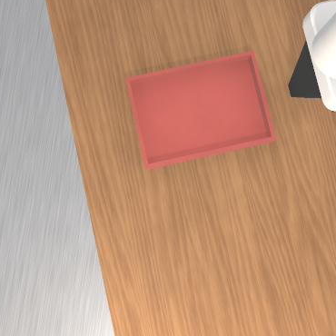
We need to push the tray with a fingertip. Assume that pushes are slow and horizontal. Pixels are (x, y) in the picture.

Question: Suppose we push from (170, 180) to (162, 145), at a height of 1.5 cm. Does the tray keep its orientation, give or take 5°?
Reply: No
